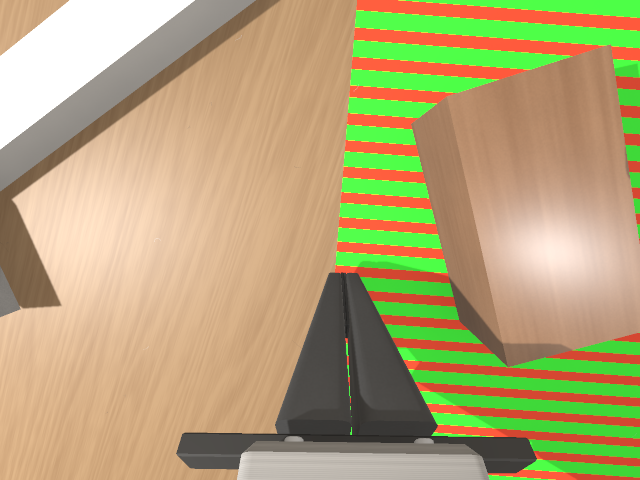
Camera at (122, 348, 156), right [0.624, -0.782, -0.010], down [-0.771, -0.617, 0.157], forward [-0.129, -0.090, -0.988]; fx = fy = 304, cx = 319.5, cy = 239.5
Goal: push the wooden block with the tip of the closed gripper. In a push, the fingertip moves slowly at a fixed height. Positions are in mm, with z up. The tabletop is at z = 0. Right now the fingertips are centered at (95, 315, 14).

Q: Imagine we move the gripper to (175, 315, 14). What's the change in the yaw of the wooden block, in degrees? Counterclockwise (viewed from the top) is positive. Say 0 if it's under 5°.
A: -18

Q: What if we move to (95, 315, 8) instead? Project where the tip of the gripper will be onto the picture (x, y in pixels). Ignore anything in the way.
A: (342, 276)

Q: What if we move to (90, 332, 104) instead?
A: (283, 385)

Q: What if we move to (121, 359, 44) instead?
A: (297, 173)
